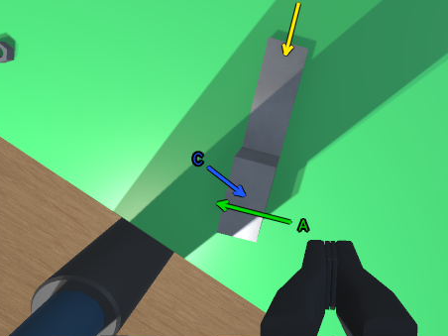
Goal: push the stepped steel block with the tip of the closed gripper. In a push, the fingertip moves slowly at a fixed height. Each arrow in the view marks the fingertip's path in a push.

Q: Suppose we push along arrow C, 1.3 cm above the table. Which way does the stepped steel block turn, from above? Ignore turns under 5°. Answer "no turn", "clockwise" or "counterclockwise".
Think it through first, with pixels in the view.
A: The push goes from (208, 167) to (243, 194).
In the view, it goes mostly right.
The center of mass is at (256, 167).
The push's line passes below the center of mass.
Pushing right, below the center of mass, turns it counterclockwise.
Answer: counterclockwise
